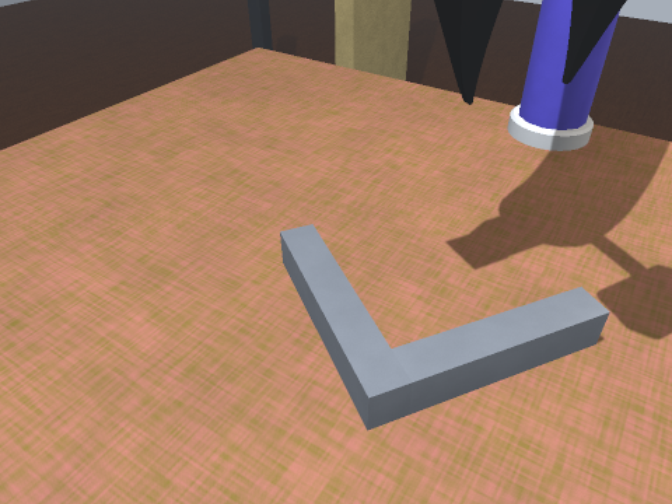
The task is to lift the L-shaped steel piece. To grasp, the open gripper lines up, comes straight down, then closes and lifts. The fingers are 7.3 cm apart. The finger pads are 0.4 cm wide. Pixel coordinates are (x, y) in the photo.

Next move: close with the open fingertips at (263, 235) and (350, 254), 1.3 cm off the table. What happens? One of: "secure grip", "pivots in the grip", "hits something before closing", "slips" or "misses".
slips
